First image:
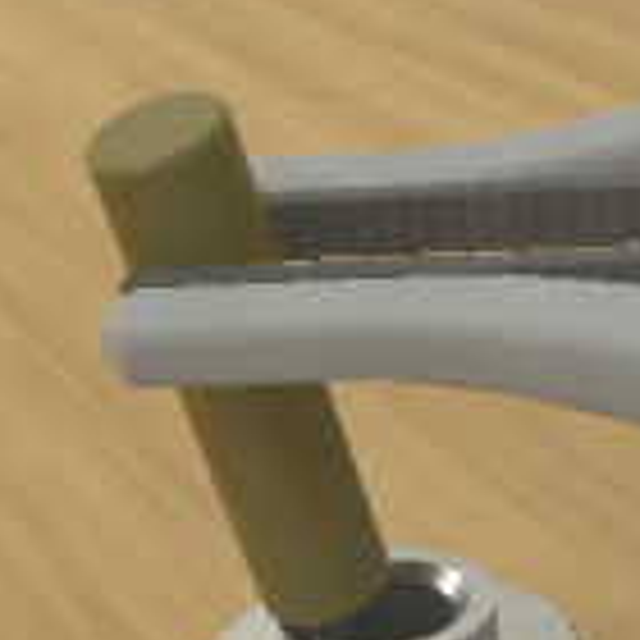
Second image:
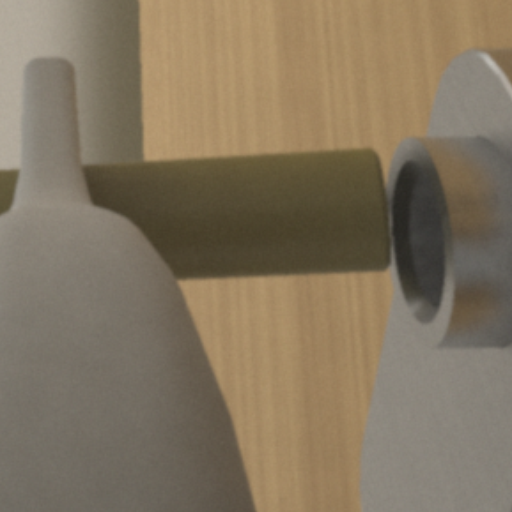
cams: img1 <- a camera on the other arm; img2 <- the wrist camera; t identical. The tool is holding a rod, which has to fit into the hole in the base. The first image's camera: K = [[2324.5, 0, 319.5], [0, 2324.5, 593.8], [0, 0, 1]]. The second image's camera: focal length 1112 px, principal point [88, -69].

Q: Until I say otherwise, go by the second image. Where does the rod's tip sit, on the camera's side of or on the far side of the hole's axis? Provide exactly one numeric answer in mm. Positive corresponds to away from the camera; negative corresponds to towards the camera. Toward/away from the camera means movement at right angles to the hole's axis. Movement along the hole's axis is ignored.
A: 3.5
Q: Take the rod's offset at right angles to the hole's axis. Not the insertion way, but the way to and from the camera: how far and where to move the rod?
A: 3.5 mm closer to the camera
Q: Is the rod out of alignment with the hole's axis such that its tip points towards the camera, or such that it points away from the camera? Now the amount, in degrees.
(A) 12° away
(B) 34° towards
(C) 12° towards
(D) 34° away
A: C
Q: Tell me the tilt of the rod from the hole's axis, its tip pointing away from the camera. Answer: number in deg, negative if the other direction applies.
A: -12
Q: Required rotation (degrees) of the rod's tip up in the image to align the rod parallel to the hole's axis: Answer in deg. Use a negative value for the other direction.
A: -2
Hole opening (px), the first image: [386, 602]
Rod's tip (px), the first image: [327, 585]
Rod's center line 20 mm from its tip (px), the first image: [244, 367]
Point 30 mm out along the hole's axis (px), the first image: [340, 225]
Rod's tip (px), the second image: [383, 208]
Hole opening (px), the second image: [416, 240]
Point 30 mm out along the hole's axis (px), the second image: [39, 245]
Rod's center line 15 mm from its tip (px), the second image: [203, 217]
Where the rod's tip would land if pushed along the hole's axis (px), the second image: [400, 208]
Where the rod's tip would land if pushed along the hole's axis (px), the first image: [329, 601]
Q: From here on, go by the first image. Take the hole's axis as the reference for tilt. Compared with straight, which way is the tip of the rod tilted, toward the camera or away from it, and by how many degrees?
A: Away from the camera, 6°
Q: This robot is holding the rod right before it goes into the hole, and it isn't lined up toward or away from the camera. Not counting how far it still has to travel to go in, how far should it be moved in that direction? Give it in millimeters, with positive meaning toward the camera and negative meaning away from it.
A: +1.1 mm
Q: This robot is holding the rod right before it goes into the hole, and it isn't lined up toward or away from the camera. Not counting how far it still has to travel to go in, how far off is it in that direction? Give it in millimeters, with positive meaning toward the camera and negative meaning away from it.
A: -1.1 mm
